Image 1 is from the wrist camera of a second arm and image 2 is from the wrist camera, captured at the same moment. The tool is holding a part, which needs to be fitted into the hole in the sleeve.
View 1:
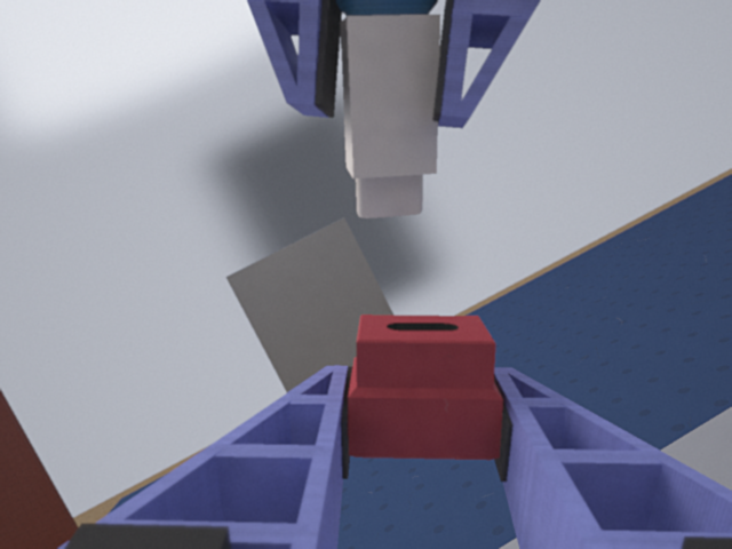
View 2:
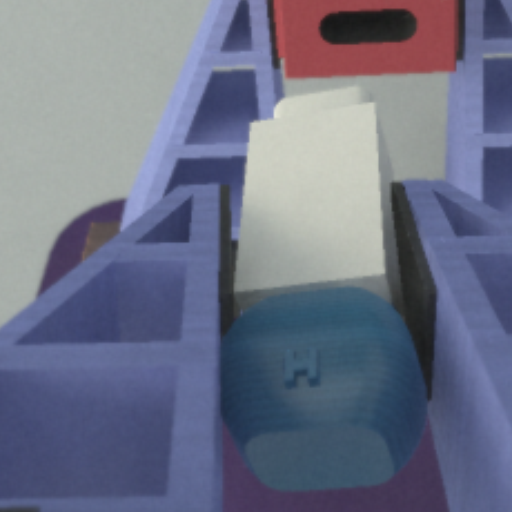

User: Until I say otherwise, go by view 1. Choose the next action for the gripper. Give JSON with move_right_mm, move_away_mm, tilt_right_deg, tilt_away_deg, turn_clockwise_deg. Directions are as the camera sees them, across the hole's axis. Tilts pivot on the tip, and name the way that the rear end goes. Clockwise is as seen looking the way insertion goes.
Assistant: {"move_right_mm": 6.6, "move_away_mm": 0.1, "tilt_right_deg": 1, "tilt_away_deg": 10, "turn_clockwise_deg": 10}

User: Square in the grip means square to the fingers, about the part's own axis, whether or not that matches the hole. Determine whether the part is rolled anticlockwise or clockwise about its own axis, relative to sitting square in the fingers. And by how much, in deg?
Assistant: Anticlockwise, 15°

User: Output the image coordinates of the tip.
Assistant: (390, 214)

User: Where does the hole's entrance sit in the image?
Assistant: (422, 326)

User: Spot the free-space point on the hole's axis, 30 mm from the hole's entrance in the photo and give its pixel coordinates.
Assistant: (426, 173)

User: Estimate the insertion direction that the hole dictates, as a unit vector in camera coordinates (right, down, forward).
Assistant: [0.00, 0.98, 0.21]

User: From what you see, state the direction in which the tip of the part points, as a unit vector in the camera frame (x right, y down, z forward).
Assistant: [0.03, 0.92, 0.38]

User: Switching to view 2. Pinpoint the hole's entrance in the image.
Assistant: (367, 26)

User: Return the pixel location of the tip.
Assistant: (323, 102)

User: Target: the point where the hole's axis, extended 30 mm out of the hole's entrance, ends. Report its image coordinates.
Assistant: (380, 133)

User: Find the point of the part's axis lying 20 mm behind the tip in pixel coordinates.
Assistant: (322, 219)

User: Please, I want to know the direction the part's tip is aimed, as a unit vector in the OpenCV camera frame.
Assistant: [0.09, -0.56, 0.83]

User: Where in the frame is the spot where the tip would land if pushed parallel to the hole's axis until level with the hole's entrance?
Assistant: (322, 27)

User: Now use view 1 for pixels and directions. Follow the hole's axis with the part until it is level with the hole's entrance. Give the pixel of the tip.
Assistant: (389, 326)

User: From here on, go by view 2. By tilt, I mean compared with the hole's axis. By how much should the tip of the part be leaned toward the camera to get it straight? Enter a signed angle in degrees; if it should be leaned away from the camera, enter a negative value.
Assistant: -10°

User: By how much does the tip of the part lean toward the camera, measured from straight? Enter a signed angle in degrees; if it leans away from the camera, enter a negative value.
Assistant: 10°
